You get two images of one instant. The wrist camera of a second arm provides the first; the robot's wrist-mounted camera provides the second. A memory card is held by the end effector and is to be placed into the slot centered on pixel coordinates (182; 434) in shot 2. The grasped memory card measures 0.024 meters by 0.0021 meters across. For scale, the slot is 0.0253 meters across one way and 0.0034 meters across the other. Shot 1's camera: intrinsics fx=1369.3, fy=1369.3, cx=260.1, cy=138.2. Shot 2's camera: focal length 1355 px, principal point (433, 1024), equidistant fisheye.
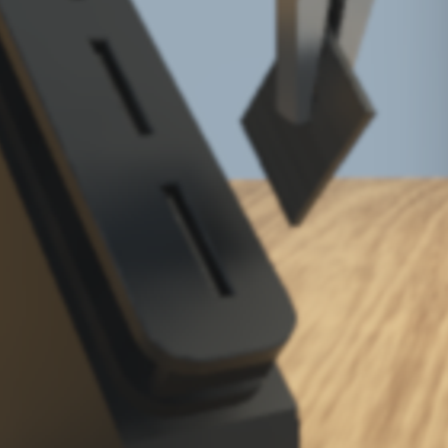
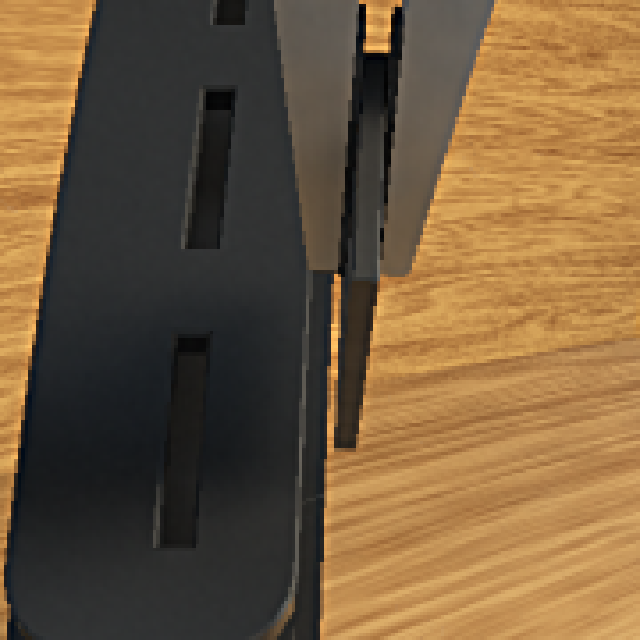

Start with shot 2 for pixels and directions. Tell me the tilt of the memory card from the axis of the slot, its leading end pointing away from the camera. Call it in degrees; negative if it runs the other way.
5

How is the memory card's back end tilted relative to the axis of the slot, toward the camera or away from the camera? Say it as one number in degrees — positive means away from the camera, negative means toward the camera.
-5

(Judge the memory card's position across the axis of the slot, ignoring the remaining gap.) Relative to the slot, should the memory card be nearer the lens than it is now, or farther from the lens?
Nearer

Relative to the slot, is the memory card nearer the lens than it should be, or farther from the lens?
Farther

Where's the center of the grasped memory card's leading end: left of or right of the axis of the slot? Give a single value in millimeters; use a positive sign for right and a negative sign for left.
17
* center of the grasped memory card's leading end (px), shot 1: (268, 173)
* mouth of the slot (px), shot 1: (196, 237)
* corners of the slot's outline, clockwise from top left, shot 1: (161, 183), (177, 182), (234, 293), (217, 296)
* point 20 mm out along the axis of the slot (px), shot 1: (234, 159)
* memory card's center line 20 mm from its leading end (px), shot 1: (312, 102)
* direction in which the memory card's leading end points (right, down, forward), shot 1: [-0.37, 0.62, 0.69]
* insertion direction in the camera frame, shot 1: [-0.34, 0.68, 0.65]
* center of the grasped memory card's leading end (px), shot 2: (348, 344)
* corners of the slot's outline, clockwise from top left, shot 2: (175, 333), (208, 333), (191, 544), (157, 544)
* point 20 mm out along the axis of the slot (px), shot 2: (171, 323)
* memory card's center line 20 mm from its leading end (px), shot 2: (361, 237)
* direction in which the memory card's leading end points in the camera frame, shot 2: [-0.11, 0.01, 0.99]
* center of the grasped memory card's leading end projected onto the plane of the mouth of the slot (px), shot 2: (345, 374)
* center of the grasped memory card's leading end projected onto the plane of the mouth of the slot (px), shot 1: (257, 194)
